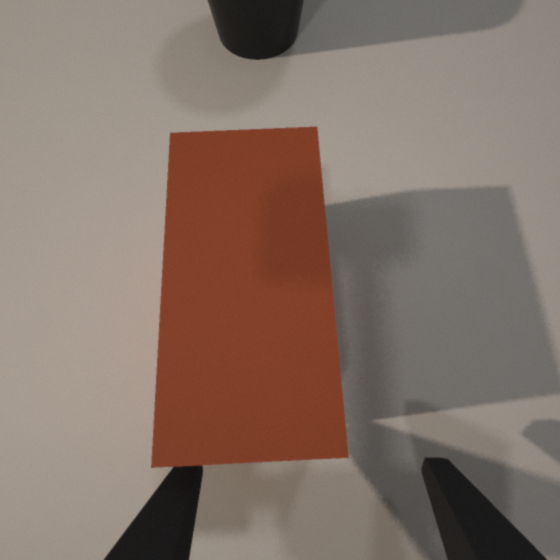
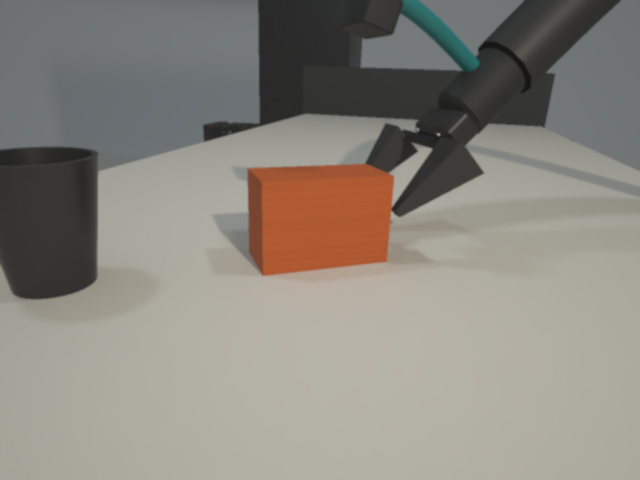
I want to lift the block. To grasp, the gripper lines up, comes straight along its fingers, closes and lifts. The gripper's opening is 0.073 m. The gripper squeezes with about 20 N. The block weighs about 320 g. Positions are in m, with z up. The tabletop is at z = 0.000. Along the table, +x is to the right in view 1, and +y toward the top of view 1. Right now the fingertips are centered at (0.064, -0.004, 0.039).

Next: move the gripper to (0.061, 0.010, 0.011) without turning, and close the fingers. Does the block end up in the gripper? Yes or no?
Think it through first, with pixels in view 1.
Open fingertips: (212, 415) and (385, 414)
Their height above the table: 0.011 m
Way in: a finger hits the block at (195, 439).
Answer: No
